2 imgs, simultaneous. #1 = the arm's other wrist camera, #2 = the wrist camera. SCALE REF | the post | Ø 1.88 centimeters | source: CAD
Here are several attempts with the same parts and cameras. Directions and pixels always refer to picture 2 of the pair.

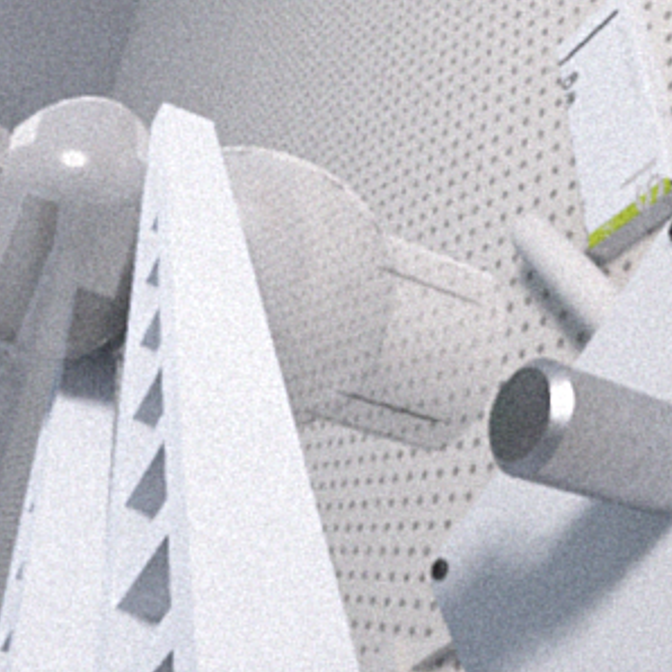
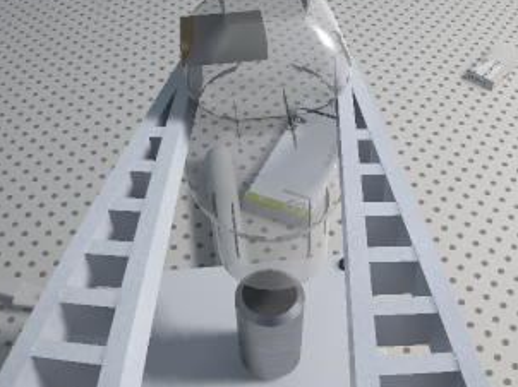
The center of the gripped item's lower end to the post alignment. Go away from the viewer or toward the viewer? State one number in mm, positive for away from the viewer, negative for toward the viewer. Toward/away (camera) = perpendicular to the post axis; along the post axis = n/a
-6.8
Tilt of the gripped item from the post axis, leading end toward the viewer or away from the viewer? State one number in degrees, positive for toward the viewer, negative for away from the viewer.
3
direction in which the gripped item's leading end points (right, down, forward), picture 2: [-0.01, 0.84, 0.54]

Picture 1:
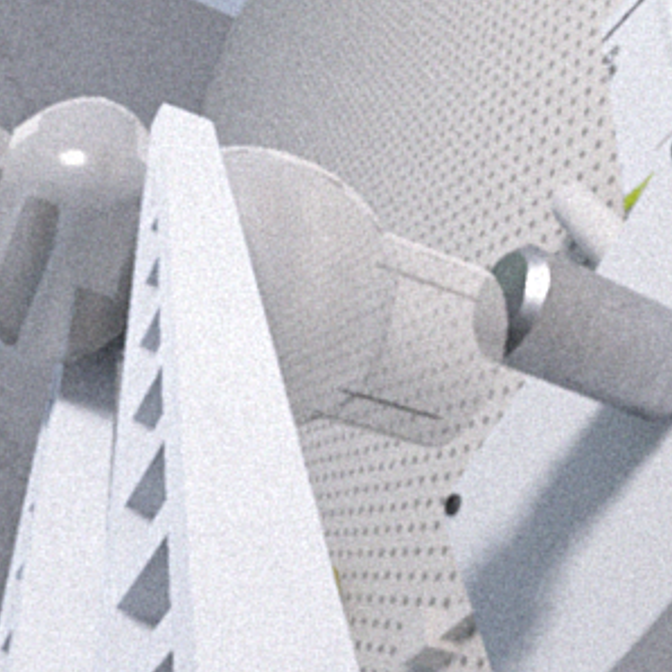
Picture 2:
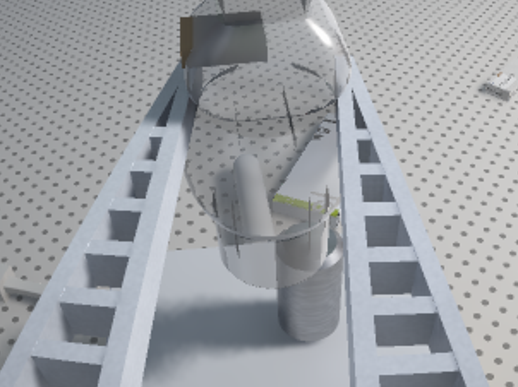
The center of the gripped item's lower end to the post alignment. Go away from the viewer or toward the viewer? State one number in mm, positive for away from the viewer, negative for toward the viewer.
5.5
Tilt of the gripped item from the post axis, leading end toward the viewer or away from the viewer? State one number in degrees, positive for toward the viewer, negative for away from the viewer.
-5
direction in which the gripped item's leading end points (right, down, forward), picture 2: [-0.01, 0.83, 0.55]

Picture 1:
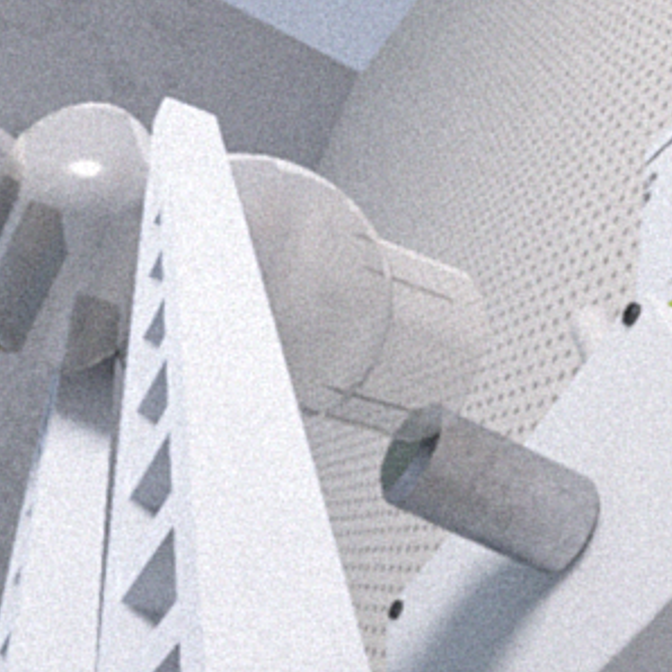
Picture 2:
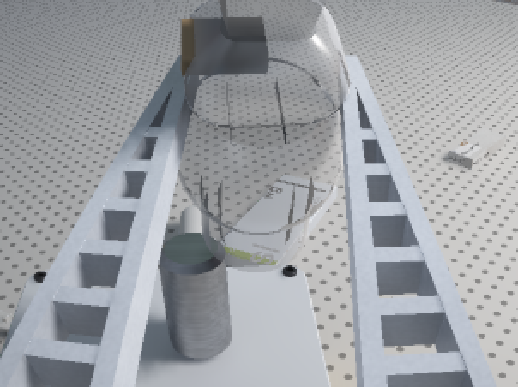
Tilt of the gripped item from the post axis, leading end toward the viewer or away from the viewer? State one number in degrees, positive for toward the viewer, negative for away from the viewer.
-22
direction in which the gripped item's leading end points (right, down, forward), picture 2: [-0.10, 0.76, 0.65]

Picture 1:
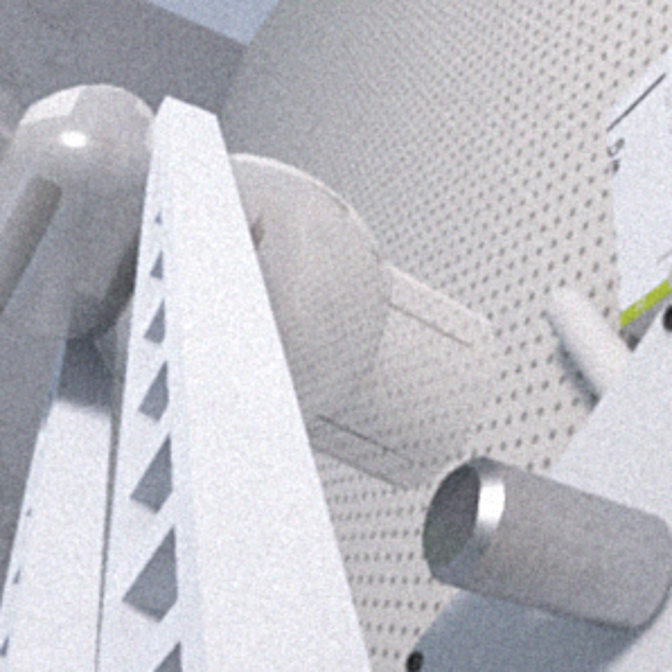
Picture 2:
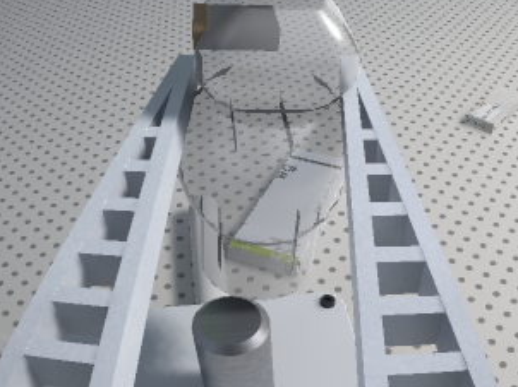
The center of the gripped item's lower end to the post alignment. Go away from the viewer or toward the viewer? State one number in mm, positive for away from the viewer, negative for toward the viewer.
-15.9
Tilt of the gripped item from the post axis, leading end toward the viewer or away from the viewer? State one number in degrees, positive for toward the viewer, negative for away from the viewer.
0
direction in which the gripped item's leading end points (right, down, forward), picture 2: [-0.11, 0.89, 0.44]

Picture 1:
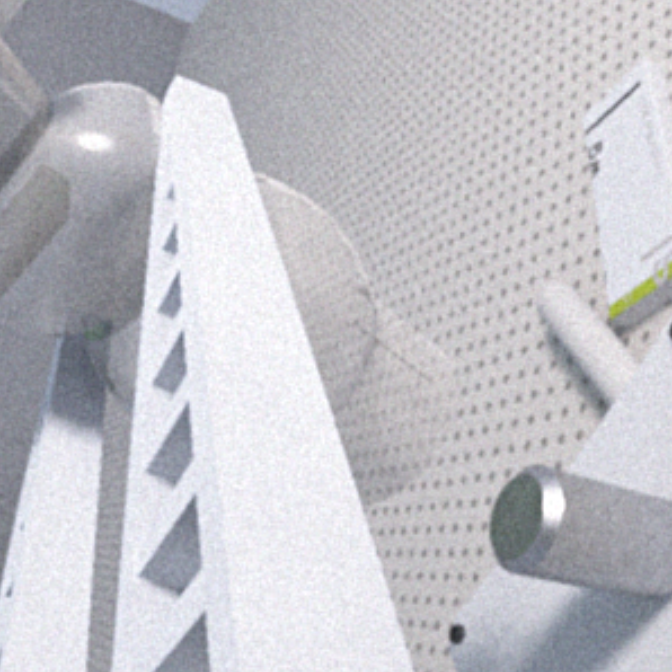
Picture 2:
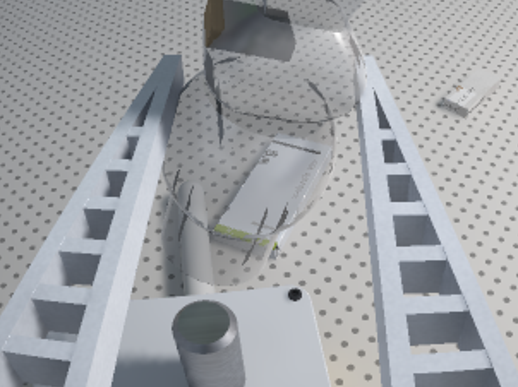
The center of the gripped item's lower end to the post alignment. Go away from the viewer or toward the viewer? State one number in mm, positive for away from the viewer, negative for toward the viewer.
-5.8
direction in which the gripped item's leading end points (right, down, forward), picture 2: [-0.32, 0.81, 0.50]

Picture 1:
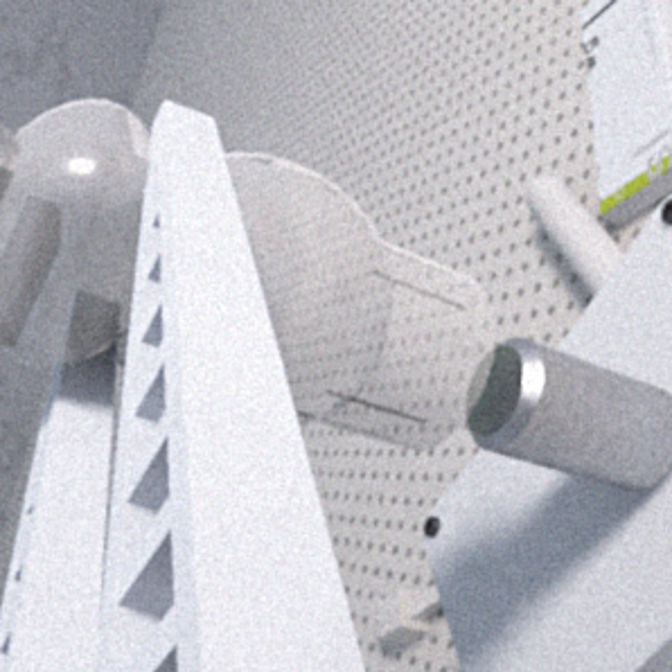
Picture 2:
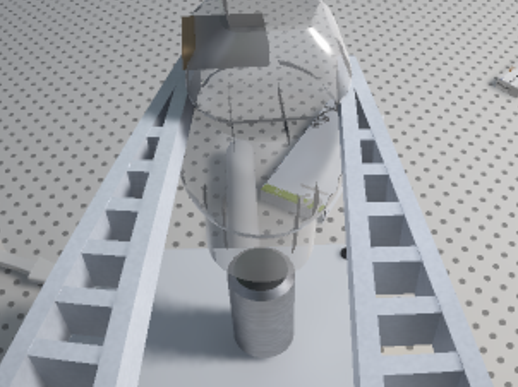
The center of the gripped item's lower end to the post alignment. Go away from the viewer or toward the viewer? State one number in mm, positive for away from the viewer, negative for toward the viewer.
-2.3
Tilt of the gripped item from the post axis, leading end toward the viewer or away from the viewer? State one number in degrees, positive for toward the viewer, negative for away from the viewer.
-3
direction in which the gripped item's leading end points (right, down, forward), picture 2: [-0.07, 0.80, 0.59]
